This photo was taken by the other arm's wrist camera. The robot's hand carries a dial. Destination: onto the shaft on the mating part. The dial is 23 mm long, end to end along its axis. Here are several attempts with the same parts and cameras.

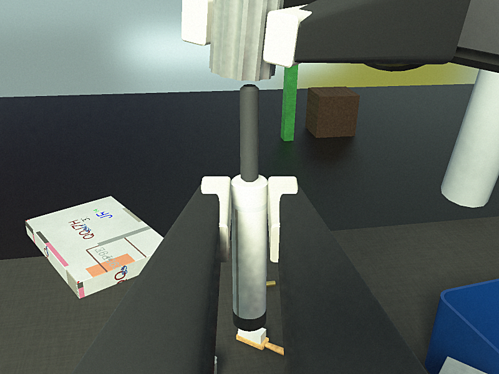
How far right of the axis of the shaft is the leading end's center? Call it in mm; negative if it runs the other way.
-2.1

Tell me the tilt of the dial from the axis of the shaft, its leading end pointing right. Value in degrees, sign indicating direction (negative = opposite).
-5

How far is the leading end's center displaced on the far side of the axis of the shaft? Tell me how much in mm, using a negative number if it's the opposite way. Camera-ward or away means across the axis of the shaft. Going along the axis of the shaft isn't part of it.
+3.3

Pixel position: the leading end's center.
(242, 71)

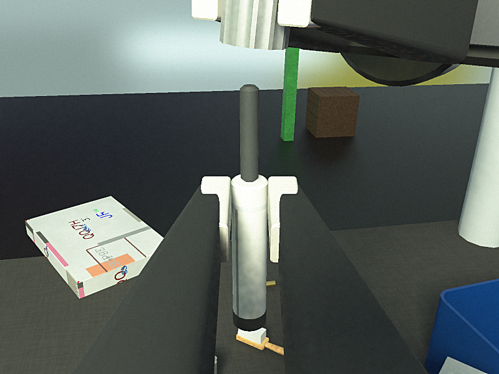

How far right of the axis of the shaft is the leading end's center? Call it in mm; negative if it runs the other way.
+1.1

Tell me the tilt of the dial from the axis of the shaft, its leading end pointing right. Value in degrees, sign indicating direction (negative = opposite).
-6

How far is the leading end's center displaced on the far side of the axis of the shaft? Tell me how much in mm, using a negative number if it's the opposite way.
+1.1

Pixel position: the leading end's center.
(253, 44)

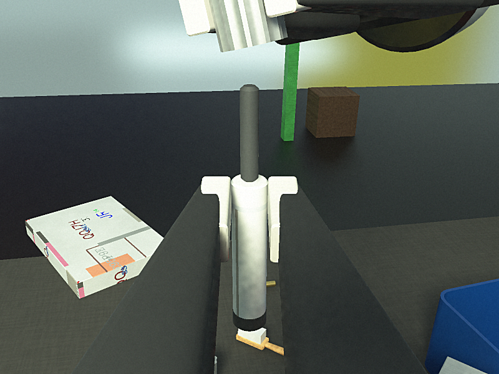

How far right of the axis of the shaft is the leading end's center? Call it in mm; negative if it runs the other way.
+1.2

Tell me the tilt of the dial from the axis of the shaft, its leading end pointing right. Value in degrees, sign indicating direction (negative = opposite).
+12

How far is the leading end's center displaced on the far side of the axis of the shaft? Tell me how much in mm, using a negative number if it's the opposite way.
+0.5

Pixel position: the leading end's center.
(253, 44)

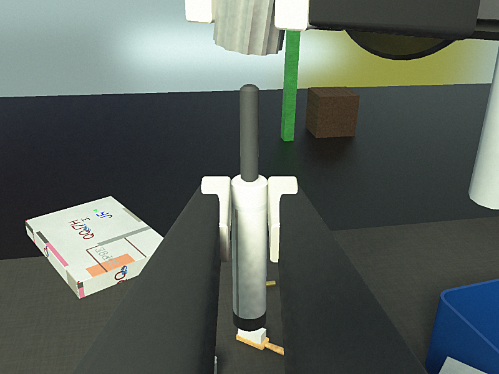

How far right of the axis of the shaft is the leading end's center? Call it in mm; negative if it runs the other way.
-0.5

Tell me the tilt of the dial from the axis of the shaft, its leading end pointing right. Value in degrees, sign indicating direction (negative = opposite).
-8

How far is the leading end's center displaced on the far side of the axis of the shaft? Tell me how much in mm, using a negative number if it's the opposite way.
-1.0

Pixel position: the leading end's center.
(247, 44)

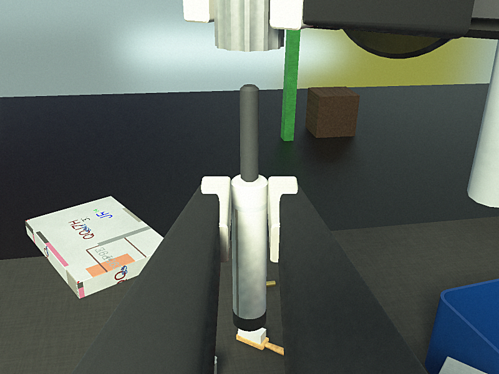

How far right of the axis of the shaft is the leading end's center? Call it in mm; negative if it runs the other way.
0.0

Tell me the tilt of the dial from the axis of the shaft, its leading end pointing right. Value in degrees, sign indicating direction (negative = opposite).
0

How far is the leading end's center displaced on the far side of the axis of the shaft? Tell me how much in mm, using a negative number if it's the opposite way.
0.0

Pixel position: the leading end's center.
(249, 45)
